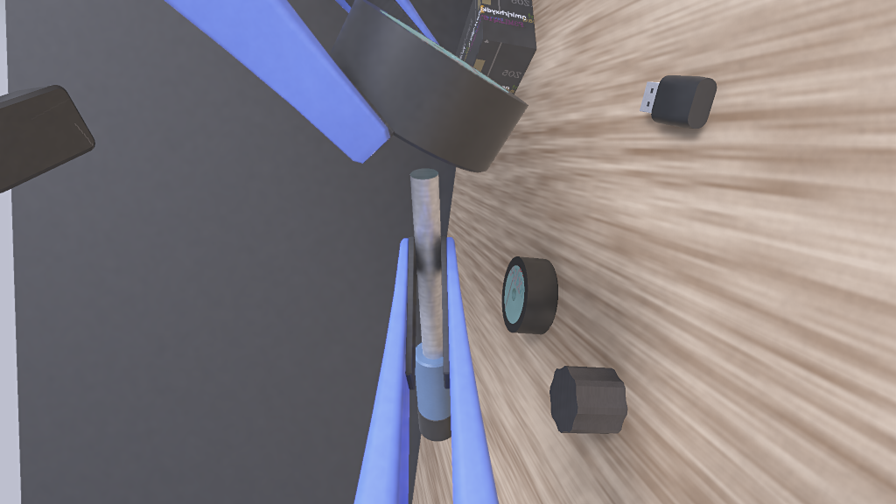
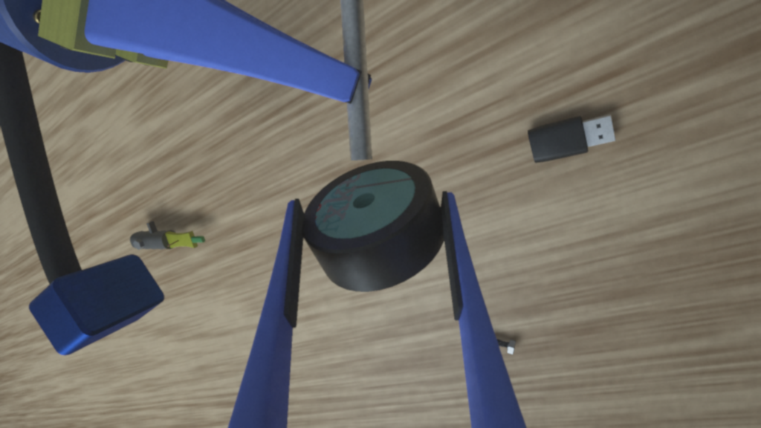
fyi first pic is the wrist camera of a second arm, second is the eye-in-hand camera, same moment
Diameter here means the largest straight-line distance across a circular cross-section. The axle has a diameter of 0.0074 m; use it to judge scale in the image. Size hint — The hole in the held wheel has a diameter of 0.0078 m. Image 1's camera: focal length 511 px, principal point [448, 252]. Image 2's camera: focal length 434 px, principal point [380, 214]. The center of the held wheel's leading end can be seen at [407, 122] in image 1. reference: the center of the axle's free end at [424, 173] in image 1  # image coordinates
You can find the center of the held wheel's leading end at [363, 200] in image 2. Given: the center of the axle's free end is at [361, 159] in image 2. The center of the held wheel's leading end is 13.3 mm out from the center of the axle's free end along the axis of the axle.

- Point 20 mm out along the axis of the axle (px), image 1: [420, 95]
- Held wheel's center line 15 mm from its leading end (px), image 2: [378, 232]
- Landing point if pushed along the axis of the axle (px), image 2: [361, 160]
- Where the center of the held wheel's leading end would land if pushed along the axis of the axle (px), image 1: [410, 172]

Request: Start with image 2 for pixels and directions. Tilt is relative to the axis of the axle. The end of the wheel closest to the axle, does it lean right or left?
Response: It leans left.

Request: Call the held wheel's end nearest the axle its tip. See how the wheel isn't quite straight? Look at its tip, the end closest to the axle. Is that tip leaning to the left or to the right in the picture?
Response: Left

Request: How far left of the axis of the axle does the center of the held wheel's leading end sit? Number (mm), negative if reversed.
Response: 0.0

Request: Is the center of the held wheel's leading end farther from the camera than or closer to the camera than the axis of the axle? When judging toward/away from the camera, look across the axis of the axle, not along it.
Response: Closer

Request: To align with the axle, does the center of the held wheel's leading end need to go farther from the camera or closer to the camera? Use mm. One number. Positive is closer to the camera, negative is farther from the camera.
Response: -3.8

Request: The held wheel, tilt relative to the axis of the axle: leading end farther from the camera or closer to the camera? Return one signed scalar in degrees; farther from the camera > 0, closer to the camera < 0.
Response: -29

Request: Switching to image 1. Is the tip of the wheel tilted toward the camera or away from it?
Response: toward

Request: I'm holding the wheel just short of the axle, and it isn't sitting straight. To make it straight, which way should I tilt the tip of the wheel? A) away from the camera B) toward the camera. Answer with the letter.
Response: A
